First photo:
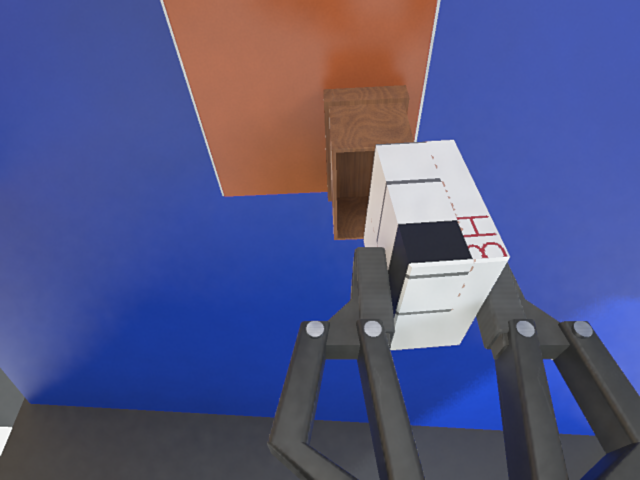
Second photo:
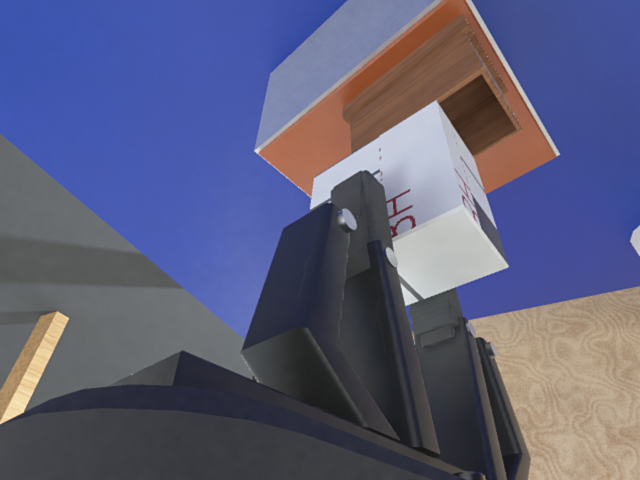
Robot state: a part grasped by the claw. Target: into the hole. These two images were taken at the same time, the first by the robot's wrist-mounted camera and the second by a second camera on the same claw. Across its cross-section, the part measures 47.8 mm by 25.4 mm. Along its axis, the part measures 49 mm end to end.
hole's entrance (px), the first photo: [369, 198]
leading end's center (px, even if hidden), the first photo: [403, 194]
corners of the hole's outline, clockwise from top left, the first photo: [335, 152], [410, 149], [396, 235], [337, 238]
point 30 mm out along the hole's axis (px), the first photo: [377, 258]
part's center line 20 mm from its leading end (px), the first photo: [415, 236]
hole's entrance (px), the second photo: [434, 144]
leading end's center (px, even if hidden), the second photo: [390, 166]
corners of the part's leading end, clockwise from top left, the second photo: [317, 176], [434, 102], [470, 155], [356, 216]
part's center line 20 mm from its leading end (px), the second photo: [394, 204]
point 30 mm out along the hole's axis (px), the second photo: [450, 201]
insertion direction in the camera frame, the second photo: [0.02, -0.74, 0.67]
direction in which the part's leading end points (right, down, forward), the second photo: [0.07, -0.71, 0.70]
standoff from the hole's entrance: 11.5 mm
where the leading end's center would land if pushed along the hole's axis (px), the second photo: [387, 146]
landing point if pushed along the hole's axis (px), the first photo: [398, 173]

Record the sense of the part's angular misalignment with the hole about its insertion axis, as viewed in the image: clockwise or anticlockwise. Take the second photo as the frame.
clockwise

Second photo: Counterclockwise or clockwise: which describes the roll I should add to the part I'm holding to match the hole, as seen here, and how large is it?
Counterclockwise, 2.5°.

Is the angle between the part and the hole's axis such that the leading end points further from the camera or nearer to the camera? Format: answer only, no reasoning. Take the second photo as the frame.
further

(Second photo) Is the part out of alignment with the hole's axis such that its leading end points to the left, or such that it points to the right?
right

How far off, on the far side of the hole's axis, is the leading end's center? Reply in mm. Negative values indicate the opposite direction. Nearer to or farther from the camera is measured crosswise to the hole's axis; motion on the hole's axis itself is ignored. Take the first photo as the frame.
-10.8

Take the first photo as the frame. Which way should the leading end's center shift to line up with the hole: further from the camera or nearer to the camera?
further

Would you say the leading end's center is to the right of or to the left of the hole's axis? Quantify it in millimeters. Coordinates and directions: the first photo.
12.7 mm right

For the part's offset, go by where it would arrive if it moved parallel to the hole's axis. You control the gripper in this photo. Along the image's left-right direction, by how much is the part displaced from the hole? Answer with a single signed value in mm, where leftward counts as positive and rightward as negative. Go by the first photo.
-12.7 mm
